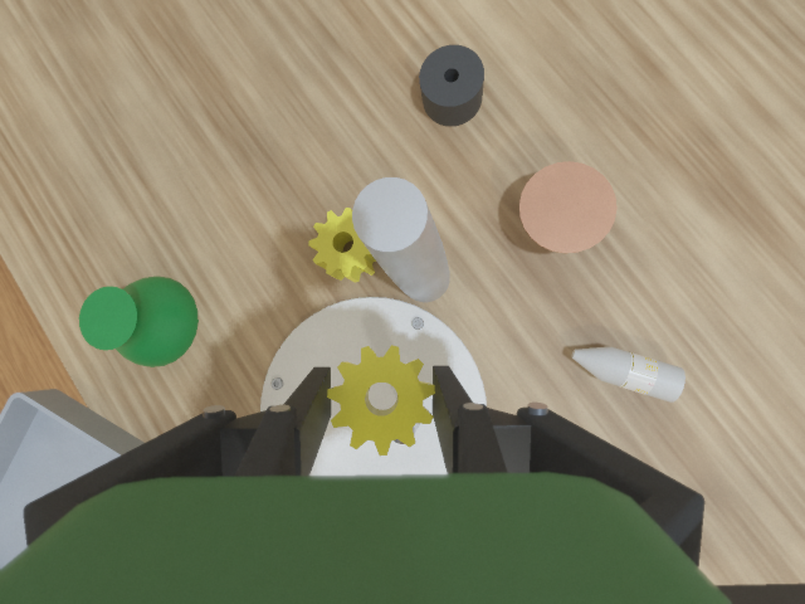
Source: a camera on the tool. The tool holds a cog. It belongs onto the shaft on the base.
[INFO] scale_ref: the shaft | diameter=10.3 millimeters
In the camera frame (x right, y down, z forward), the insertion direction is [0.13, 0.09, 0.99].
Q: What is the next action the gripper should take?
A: Tilt the cog's rear end 9° to the left and 3° toward the bottom of the picture, pivoting on its leading end. Move the cog 4 mm to the right and 16 mm toward the bottom of the picture. Then push it straight on.
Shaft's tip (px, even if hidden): (401, 431)
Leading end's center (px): (382, 394)
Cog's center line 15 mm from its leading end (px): (381, 397)
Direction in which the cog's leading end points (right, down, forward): [-0.02, 0.14, 0.99]
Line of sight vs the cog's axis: 4°
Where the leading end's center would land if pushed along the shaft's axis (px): (389, 390)
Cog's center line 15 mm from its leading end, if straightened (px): (374, 400)
